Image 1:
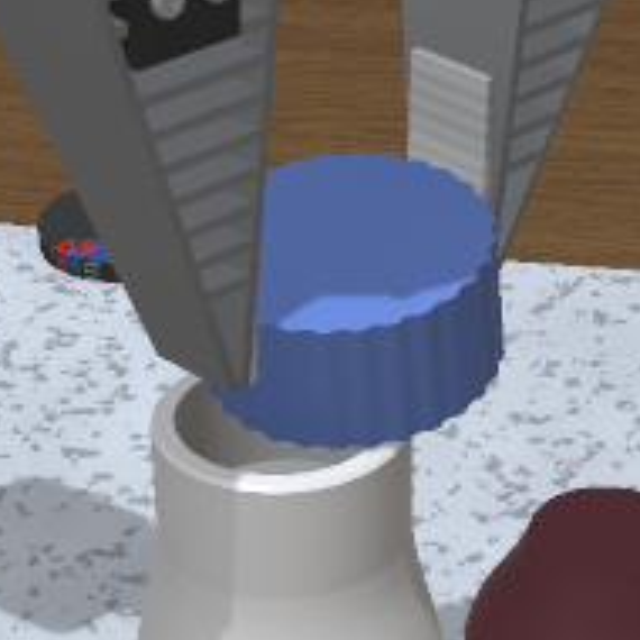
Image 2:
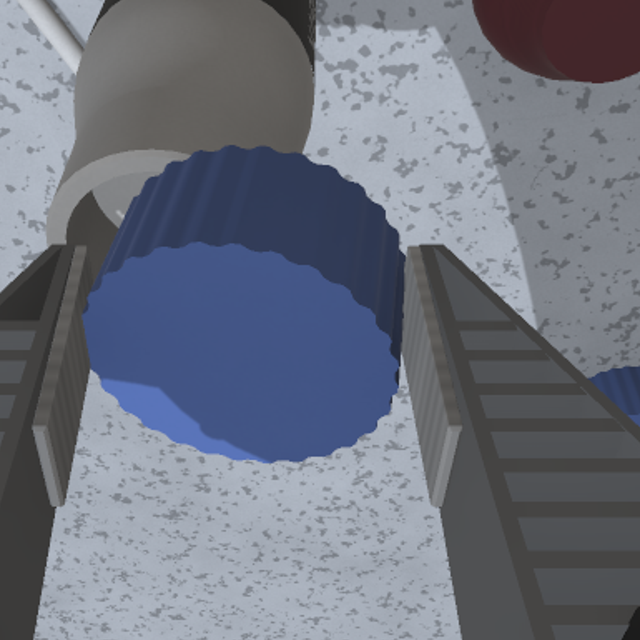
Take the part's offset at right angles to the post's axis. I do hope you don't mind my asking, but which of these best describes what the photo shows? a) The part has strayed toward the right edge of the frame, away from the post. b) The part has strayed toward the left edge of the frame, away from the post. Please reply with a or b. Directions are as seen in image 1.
a
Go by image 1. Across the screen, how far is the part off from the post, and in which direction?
10.6 mm to the right
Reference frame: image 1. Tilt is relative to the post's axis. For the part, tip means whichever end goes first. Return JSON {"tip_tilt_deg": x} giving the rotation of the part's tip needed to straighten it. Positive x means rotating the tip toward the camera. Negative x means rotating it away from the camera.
{"tip_tilt_deg": 6}
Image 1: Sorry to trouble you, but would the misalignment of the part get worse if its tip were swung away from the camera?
Yes
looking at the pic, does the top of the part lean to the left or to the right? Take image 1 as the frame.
left
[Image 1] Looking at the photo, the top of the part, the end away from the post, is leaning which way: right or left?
left
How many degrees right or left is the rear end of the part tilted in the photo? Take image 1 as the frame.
4° left.
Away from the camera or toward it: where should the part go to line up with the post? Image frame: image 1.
Toward it
